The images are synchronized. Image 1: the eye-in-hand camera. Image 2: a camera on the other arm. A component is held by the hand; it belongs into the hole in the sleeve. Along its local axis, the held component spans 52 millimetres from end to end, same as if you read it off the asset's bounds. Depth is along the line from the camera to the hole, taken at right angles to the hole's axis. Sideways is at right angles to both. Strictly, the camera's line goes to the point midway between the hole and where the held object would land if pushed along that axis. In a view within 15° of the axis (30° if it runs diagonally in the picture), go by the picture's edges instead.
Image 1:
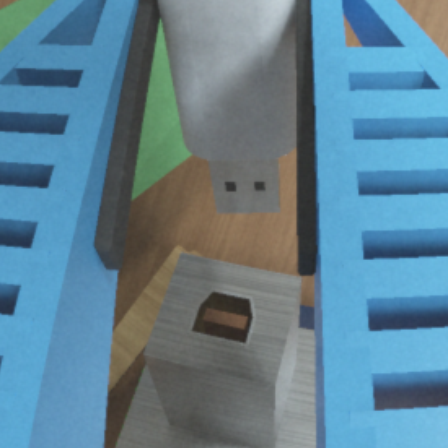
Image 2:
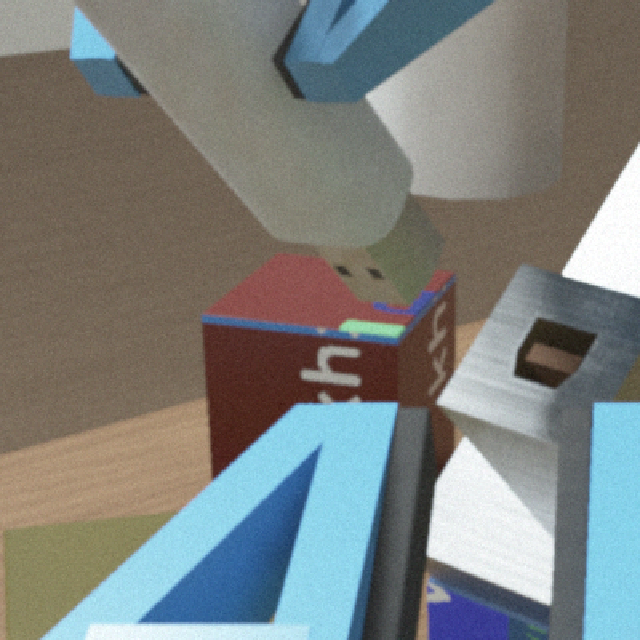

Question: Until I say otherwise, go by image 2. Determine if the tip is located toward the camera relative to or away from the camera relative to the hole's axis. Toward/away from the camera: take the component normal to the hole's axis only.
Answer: toward
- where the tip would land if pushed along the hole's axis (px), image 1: (252, 282)
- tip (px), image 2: (398, 272)
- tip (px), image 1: (249, 192)
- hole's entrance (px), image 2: (550, 354)
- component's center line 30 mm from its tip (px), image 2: (243, 71)
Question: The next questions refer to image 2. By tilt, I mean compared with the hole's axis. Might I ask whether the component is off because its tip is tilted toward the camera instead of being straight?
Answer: No
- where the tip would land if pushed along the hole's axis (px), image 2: (500, 400)
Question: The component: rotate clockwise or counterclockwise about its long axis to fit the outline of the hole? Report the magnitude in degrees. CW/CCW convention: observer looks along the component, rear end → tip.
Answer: clockwise, 12°
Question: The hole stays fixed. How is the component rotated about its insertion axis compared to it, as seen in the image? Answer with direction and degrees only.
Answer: counterclockwise 12 degrees
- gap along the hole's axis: 24.2 mm
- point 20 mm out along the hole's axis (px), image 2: (473, 246)
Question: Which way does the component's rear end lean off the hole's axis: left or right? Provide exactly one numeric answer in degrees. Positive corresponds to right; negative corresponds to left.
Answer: 1
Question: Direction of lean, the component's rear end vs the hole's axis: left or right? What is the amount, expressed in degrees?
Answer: right, 1°
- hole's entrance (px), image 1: (224, 316)
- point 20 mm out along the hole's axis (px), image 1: (217, 247)
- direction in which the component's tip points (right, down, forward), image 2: [0.29, 0.44, 0.85]
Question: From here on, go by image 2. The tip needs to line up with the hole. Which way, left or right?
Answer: right
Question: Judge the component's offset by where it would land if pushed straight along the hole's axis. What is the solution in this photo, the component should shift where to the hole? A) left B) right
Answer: B
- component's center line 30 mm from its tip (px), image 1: (229, 9)
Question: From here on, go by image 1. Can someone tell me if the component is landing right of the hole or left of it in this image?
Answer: It's landing right of it.
